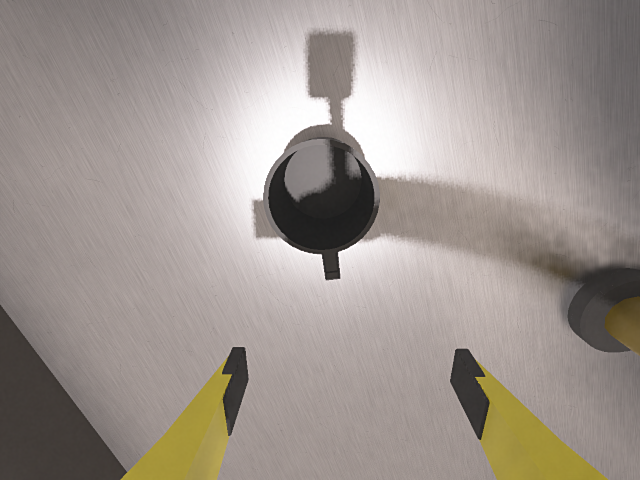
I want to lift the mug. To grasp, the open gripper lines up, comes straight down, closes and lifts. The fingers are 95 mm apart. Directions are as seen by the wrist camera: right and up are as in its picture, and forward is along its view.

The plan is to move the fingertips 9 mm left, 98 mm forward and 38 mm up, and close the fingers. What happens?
It's held firmly, and lifts cleanly.

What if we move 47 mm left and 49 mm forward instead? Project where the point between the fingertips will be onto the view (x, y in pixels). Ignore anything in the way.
(265, 332)

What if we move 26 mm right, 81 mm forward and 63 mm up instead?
(374, 233)
